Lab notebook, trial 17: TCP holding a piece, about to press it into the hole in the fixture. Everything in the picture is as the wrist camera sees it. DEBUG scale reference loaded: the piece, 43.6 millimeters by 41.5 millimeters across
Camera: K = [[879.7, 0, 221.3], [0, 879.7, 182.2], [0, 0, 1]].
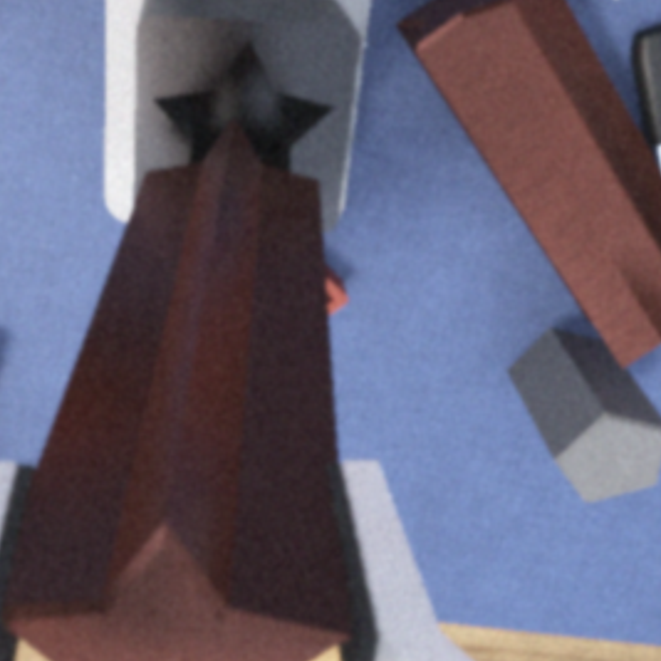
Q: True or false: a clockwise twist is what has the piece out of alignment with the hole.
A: False

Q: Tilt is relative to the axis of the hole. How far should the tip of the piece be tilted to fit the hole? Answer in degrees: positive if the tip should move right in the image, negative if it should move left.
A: -6°

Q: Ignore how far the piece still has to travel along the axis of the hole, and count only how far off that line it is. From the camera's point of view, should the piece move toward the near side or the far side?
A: Toward the near side.

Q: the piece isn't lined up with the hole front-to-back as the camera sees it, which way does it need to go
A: forward, toward the camera

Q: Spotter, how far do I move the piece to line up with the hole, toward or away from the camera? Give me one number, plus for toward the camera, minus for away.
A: +10.9 mm

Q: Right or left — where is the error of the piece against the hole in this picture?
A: Left

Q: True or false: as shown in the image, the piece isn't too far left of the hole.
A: False

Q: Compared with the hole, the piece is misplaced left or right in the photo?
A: Left
